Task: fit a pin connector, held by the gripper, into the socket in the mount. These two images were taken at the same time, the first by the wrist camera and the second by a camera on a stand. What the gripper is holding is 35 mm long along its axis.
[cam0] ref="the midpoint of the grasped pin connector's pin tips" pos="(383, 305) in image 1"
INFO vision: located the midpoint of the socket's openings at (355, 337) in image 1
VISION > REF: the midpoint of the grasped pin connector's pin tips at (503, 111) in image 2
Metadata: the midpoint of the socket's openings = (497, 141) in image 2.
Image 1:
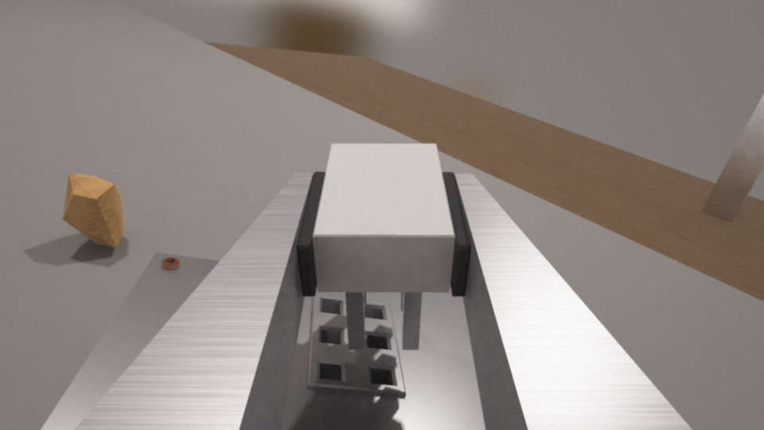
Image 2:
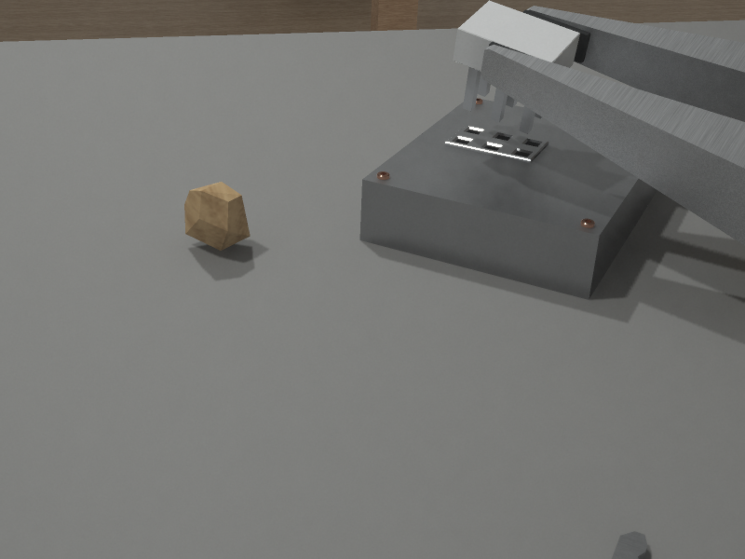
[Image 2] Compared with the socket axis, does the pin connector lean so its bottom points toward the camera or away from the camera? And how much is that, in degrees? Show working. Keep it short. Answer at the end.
If it were straight, the pin connector would be seen about 71° from end-on
It's seen about 56° from end-on
Its back end leans 71 - 56 = 15° toward the camera, so its bottom points away from the camera
Answer: Away, 15°
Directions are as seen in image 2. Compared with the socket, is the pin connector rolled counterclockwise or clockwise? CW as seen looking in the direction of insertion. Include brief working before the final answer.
Across its bottom, its midline runs from (471, 98) to (536, 124)
Matched to the socket, that would run from (470, 100) to (537, 122)
So it's rolled about 4° clockwise
Answer: Clockwise
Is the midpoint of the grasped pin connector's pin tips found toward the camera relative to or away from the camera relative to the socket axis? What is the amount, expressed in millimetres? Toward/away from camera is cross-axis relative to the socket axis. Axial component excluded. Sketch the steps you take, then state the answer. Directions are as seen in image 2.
Image 2: bottom at (503, 111), socket at (497, 141)
Image 1: bottom at (383, 305), socket at (355, 337)
Let g be the gap along the axis, d the offset away from image 2's camera, and s the offset to the right in image 2
s ≈ 1.2 mm
In image 2 it looks 11.5 mm out along the axis: 0.93 g + 0.36 d = 11.5
In image 1 it looks 5.0 mm across the axis (right is positive): 0.88 d + 0.48 s = 5.0
Solving: g = 10.4 mm, d = 5.0 mm
Answer: Away, 5.0 mm
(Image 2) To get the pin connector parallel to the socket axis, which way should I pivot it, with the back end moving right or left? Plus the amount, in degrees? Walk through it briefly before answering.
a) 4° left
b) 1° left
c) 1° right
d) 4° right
Bottom at (503, 111)
30 mm back along its center line: (516, 42)
If it were straight, that would be at (512, 33)
The difference has a component of 5.6 px right
At about 2.76 px/mm, that's 5.6 / 2.76 = 2.0 mm
Its back end leans asin(2.0 / 30) = 4° that way, so its bottom points left
Answer: a
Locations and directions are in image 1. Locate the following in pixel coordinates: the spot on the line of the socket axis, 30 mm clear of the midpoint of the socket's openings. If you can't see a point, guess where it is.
(380, 233)
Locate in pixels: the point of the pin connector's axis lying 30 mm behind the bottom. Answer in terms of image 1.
(383, 203)
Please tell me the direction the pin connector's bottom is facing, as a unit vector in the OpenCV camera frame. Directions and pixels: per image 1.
[0.00, 0.83, 0.56]
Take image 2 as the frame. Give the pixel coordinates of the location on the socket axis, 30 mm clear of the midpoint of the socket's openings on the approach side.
(505, 64)
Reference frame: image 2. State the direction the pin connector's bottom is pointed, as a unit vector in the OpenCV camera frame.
[-0.07, 0.71, 0.70]
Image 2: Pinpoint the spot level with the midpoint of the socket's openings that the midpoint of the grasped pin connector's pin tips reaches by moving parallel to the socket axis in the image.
(501, 136)
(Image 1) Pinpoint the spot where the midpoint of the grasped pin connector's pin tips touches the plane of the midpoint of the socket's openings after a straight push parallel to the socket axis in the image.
(375, 339)
